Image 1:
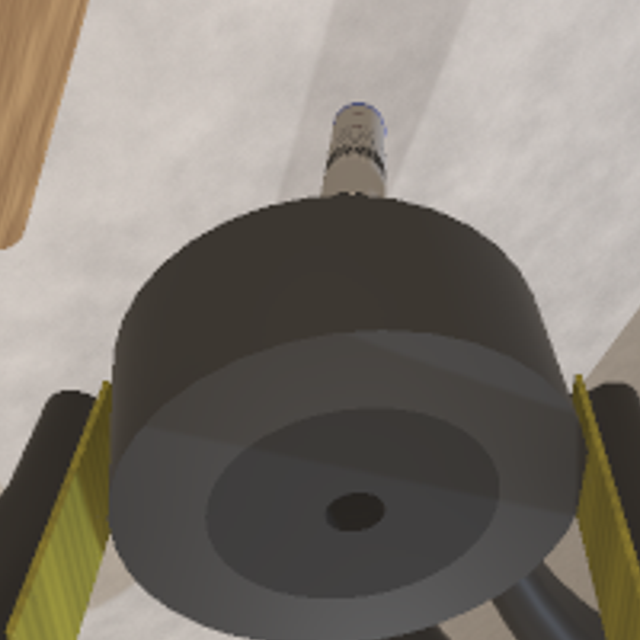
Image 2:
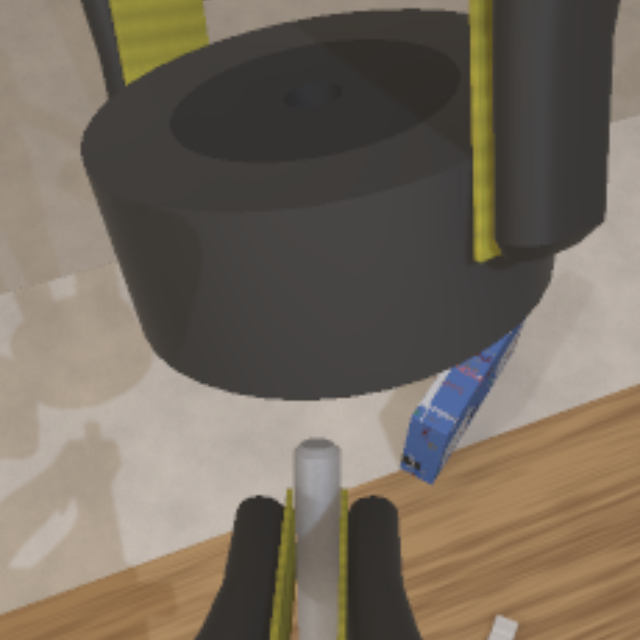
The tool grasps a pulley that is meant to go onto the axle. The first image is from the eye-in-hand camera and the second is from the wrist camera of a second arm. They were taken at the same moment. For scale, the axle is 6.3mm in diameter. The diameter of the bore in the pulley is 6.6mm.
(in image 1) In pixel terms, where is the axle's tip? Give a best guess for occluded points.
[341, 349]

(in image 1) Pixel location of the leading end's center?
[332, 372]

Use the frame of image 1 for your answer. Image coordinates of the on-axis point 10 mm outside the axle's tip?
[338, 378]

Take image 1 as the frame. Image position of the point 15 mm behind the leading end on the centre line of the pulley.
[347, 464]

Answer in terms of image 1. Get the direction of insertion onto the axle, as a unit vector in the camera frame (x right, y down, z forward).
[-0.02, -0.47, 0.88]

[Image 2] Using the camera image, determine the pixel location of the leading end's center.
[344, 276]

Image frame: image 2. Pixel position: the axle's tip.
[317, 443]

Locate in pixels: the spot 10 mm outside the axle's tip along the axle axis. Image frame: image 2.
[315, 368]

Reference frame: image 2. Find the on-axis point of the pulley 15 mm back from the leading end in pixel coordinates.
[324, 158]

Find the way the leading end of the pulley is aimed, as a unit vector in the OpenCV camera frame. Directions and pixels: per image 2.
[0.14, 0.69, 0.71]

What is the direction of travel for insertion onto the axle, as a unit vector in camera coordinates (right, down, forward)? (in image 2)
[0.00, 0.90, 0.44]

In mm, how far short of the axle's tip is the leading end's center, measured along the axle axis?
21 mm

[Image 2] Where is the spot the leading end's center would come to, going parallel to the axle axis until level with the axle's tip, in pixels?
[344, 433]

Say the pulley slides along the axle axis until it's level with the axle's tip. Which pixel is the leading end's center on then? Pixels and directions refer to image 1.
[338, 313]

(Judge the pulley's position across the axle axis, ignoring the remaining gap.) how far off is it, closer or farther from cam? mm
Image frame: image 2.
farther, 4 mm

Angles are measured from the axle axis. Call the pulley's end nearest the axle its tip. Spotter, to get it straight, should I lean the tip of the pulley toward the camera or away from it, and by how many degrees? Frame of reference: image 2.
Toward the camera, 20°

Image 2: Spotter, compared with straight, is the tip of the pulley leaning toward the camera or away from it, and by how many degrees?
Away from the camera, 20°

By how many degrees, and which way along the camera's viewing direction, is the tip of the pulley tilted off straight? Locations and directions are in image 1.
19° toward the camera

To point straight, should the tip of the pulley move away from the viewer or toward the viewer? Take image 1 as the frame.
away
